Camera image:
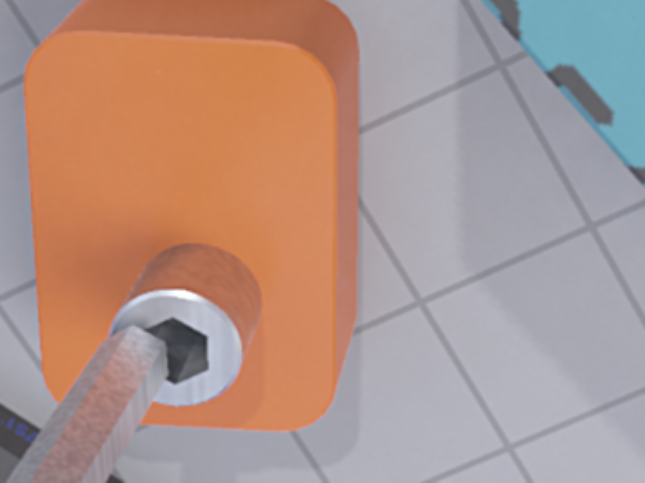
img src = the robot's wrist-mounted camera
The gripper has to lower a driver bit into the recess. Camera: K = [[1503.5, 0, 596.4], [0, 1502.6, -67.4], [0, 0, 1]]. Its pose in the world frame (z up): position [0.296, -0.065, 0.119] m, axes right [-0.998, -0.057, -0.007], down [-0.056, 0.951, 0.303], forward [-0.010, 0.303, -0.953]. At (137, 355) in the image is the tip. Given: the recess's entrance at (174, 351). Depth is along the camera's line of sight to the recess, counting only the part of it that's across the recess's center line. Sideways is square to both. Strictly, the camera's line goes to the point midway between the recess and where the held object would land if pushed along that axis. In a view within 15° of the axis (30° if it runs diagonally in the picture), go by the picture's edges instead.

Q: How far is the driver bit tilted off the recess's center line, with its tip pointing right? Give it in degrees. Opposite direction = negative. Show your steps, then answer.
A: Tip at (137, 355)
10 mm back along its center line: (102, 410)
If it were straight, that would be at (106, 413)
The difference has a component of 5.4 px left
At about 10.31 px/mm, that's 5.4 / 10.31 = 0.5 mm
Its rear end leans asin(0.5 / 10) = 3° that way, so its tip points right
So: 3
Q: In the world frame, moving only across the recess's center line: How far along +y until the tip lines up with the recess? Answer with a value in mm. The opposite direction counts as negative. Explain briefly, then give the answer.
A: Move right ≈ 3.2 mm, along [-0.91, 0.41, 0.00]
Move to the far side ≈ -2.0 mm, along [0.41, 0.91, 0.00]
y: 3.2 × 0.41 + -2.0 × 0.91 = -0.5 mm
So: -0.5
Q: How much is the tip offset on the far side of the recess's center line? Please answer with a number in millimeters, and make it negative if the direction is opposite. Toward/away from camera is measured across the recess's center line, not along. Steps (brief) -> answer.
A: Tip at (137, 355), recess at (174, 351)
Gap along the axis ≈ 0.3 mm
Pushed straight in, it lands at (138, 353)
Its miss has a component of 16.5 px to the far side
Scale that way ≈ 8.19 px/mm
Offset = 16.5 / 8.19 = 2.0 mm
So: 2.0
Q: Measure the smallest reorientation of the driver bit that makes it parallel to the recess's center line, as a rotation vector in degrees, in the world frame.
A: [-1, -3, 0]
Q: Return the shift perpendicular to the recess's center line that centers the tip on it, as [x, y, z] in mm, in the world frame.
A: [-3.8, -0.5, 0.0]
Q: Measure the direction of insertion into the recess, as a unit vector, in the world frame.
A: [0.00, 0.00, -1.00]
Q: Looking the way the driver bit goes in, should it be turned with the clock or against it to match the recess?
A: With it
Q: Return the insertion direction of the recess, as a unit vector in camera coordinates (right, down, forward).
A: [0.01, -0.30, 0.95]
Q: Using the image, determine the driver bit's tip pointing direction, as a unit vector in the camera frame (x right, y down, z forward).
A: [0.05, -0.28, 0.96]
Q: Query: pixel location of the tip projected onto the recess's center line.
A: (173, 352)
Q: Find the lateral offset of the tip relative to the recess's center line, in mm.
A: 3.8
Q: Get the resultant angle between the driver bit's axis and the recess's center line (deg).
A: 3
